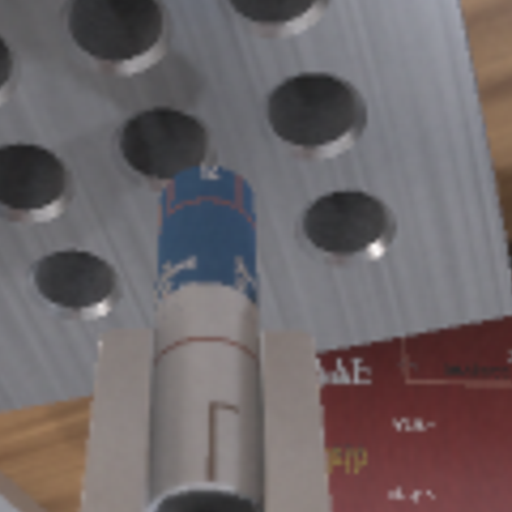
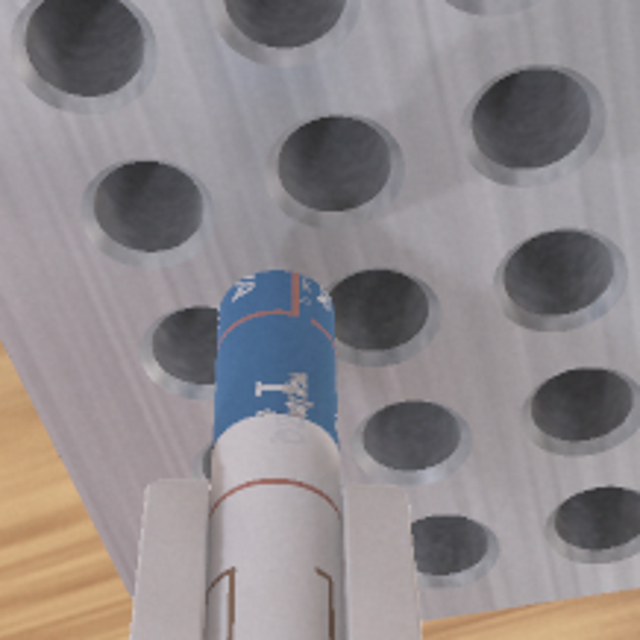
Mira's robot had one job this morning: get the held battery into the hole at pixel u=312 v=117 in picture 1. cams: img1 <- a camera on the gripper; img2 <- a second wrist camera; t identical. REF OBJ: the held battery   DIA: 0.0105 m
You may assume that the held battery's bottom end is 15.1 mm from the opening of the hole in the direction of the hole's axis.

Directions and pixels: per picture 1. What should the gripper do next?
Shift the held battery 12.6 mm to the right. Then slide it straight in.
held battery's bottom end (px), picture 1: [207, 200]
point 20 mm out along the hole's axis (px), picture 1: [323, 226]
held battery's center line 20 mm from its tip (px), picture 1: [206, 328]
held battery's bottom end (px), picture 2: [276, 313]
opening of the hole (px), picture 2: [148, 214]
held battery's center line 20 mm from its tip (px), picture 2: [275, 469]
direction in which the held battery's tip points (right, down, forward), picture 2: [0.05, -0.72, 0.69]
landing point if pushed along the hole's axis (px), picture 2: [276, 213]
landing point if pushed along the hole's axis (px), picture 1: [207, 119]
